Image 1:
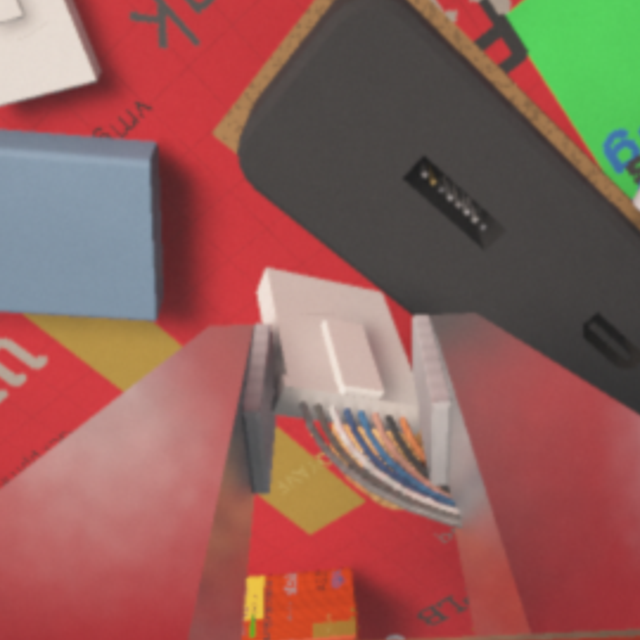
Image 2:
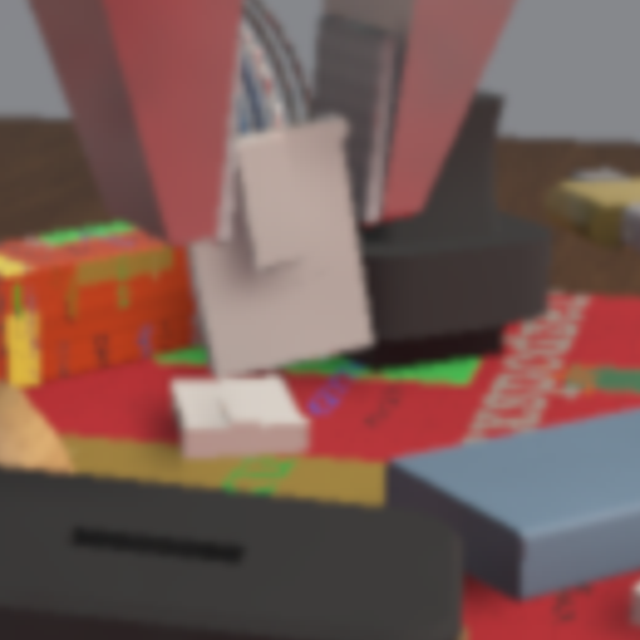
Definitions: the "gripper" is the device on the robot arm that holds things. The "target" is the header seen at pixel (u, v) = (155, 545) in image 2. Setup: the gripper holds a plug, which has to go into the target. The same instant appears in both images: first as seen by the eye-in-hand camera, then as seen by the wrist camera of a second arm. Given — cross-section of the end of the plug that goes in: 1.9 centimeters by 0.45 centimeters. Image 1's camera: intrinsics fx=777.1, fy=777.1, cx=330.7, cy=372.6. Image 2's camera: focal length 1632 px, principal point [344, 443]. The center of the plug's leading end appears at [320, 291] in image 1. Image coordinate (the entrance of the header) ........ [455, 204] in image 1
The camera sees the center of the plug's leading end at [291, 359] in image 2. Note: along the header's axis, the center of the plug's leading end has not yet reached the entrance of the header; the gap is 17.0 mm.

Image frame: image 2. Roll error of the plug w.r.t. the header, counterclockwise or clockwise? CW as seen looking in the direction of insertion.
counterclockwise
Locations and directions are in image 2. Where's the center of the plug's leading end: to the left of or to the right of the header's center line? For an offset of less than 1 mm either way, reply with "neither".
right
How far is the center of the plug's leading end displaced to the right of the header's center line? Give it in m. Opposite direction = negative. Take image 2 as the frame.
0.014
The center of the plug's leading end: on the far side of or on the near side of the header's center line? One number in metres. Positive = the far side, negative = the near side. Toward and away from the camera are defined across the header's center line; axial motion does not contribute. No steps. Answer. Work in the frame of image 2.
0.018
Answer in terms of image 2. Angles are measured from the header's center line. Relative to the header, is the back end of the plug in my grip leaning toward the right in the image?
No
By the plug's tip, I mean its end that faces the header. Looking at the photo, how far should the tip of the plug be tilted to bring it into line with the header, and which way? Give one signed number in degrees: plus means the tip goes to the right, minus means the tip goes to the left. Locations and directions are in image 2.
-13.7°
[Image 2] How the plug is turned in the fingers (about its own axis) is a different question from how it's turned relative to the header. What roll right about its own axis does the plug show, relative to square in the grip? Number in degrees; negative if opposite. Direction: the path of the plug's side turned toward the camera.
-23.4
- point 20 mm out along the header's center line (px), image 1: [470, 256]
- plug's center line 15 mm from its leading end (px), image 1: [337, 353]
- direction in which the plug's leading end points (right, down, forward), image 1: [-0.17, -0.65, 0.74]
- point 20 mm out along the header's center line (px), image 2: [165, 372]
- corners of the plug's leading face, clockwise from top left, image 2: [209, 372], [361, 336], [372, 345], [217, 381]
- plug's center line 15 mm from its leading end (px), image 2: [270, 235]
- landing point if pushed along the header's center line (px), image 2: [280, 492]
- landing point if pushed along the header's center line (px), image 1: [324, 245]
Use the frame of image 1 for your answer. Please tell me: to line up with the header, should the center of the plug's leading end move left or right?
right
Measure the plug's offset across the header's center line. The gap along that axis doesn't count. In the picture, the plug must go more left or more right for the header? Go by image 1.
More right
